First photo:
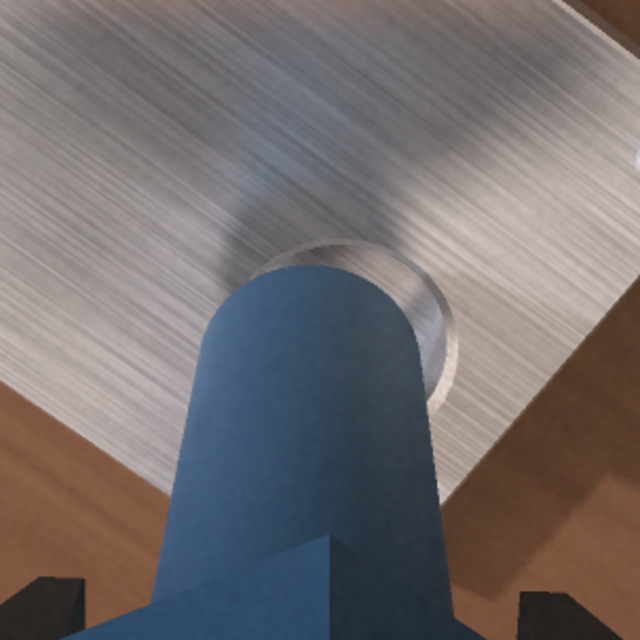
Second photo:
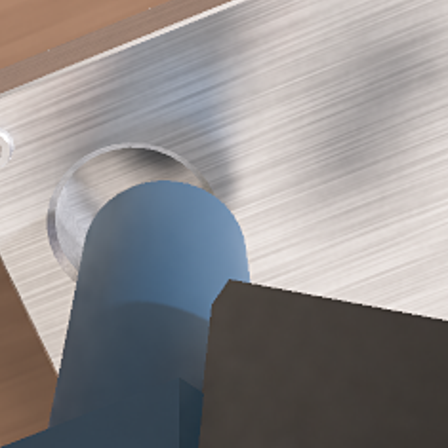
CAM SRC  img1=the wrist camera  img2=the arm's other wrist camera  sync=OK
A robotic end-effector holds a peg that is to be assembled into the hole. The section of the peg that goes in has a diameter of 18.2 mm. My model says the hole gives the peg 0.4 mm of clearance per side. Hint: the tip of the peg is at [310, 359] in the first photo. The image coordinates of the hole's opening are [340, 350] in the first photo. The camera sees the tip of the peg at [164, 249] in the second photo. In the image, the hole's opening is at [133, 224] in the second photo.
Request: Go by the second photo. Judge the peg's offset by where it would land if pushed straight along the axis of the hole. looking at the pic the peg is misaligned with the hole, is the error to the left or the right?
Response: to the right

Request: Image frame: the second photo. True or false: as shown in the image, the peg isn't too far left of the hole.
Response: True

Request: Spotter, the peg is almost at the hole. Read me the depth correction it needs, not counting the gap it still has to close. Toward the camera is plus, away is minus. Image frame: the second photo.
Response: -1.0 mm

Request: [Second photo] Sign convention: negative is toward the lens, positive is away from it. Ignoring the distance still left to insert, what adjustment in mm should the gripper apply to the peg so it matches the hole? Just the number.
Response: 1.0
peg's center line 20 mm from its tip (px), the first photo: [305, 485]
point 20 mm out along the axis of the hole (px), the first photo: [341, 464]
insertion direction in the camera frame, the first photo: [0.00, -0.21, 0.98]
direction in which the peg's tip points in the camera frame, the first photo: [0.00, -0.21, 0.98]
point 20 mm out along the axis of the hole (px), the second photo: [125, 306]
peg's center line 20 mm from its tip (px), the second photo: [162, 341]
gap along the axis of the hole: 8.2 mm
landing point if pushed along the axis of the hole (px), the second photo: [165, 219]
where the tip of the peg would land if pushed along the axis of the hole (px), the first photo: [311, 318]
